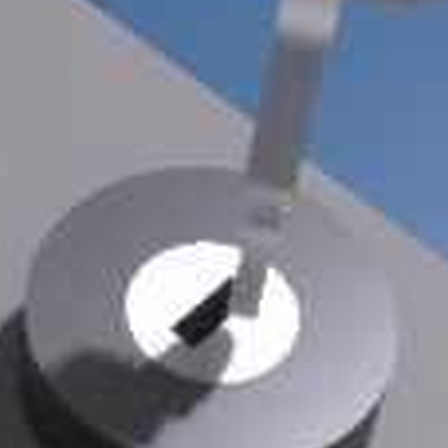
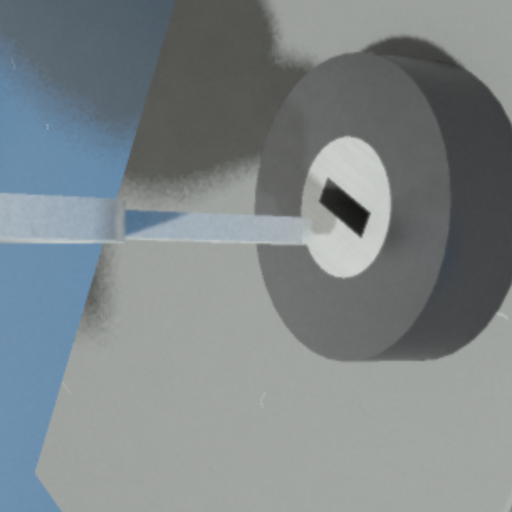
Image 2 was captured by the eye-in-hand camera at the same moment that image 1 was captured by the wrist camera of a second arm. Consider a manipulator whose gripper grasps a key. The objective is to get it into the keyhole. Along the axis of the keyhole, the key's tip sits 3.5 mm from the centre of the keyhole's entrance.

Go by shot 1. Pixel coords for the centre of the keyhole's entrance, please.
(212, 312)

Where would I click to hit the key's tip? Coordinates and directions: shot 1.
(244, 308)

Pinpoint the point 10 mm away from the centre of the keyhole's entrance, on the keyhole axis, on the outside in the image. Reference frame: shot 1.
(228, 232)

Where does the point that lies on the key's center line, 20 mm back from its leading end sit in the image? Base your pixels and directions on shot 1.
(283, 137)

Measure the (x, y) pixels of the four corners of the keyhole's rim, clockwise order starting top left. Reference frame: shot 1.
(167, 329), (230, 274), (256, 294), (193, 350)

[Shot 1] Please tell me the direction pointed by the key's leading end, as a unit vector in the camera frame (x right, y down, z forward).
[-0.10, 0.59, 0.80]

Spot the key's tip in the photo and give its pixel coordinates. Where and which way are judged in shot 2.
(304, 231)

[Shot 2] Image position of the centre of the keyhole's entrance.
(344, 207)

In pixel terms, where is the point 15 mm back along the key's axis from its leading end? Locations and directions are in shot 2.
(167, 226)

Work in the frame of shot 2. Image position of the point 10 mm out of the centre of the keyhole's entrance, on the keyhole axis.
(257, 203)

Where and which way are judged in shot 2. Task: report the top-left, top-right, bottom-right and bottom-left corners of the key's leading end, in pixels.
(297, 219), (311, 219), (311, 244), (297, 244)

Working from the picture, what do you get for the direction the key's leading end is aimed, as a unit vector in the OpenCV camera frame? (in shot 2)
[0.82, 0.01, 0.57]

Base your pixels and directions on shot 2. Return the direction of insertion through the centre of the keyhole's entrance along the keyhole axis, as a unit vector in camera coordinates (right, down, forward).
[0.82, 0.01, 0.57]

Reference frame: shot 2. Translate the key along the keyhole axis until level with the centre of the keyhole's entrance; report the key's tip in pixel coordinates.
(334, 232)

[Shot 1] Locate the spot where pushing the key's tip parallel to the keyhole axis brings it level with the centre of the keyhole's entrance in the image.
(238, 334)

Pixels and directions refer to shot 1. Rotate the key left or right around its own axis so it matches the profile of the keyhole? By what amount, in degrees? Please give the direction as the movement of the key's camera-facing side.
29° left

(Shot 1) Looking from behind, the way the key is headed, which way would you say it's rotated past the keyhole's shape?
Counterclockwise.

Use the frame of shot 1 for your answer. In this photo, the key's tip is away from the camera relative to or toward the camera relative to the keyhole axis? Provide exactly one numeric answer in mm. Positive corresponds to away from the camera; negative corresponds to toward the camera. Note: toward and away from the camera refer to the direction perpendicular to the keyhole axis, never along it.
-2

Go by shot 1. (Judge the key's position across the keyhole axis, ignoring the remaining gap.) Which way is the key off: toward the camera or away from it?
Toward the camera, 2 mm.

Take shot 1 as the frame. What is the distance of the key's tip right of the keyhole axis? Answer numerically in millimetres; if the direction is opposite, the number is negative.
2
